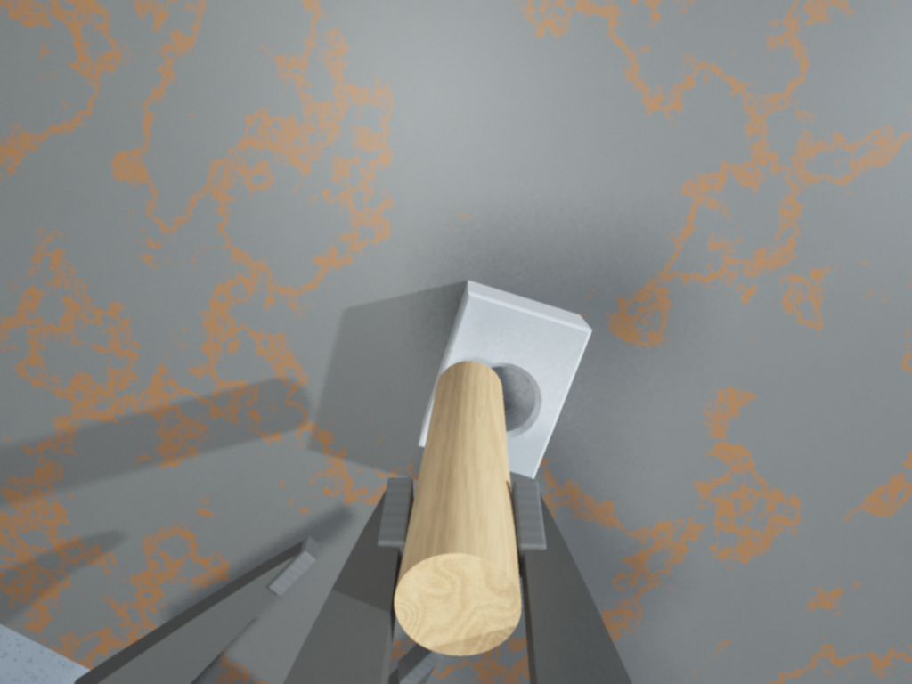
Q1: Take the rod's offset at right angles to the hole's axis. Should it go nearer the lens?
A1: No

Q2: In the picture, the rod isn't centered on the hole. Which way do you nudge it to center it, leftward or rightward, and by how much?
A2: Rightward, 10.5 mm

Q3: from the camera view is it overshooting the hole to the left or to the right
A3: to the left

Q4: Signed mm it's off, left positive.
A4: 10.5 mm

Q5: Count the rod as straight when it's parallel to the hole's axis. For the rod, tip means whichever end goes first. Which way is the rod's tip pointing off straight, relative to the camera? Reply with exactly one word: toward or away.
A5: toward
